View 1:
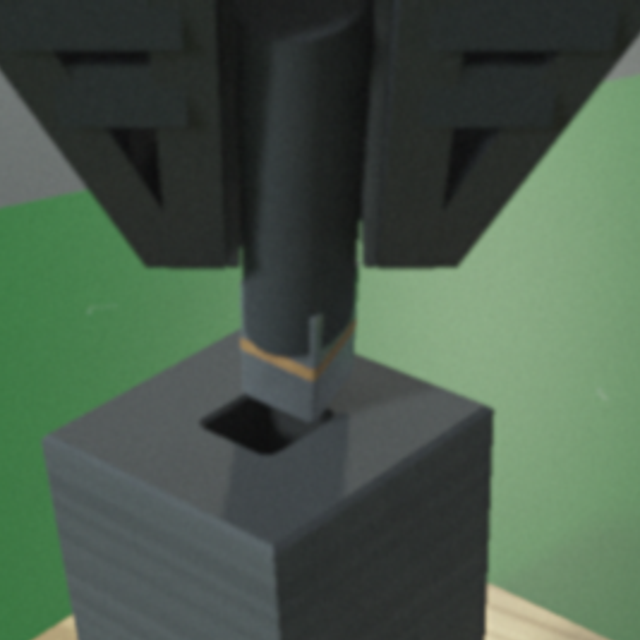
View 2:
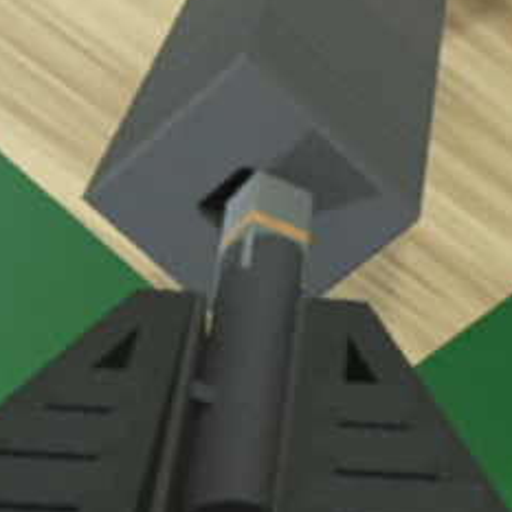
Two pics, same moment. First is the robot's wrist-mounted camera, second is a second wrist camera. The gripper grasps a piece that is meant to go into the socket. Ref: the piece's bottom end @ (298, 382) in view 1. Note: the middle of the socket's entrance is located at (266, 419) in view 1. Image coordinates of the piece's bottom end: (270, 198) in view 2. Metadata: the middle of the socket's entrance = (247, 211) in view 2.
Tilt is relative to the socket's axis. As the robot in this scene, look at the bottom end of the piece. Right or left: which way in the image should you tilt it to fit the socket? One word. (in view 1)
right
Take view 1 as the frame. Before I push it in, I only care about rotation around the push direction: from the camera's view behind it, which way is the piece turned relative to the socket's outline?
Counterclockwise
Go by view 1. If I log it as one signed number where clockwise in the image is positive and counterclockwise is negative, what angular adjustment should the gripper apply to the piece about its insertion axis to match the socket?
12°
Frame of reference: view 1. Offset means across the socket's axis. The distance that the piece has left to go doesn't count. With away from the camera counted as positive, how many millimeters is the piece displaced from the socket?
2 mm
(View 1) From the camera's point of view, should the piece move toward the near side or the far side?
Toward the near side.
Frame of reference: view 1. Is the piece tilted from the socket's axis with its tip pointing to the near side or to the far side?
Far side
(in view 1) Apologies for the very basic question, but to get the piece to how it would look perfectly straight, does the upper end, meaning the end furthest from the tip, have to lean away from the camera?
Yes
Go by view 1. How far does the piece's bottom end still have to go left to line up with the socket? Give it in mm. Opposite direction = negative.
2
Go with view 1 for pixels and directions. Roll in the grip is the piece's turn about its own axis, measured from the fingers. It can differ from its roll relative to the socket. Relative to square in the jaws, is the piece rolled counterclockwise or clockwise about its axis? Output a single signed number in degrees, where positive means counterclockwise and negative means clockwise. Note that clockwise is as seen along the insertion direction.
-31
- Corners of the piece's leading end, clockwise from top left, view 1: (283, 338), (355, 370), (313, 427), (240, 393)
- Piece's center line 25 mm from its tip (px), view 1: (304, 38)
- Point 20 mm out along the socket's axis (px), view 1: (243, 96)
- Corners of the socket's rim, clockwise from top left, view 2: (196, 208), (246, 166), (299, 214), (248, 255)
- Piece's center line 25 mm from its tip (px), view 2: (232, 490)
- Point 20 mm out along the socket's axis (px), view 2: (196, 368)
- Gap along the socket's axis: 1 mm
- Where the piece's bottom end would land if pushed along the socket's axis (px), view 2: (272, 190)
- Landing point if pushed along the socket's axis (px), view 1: (299, 399)
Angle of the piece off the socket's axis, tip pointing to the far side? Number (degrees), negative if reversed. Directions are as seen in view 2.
-18
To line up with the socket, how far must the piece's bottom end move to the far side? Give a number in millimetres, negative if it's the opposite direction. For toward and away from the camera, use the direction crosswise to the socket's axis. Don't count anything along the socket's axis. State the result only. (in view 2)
3
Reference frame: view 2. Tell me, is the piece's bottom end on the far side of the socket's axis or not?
No
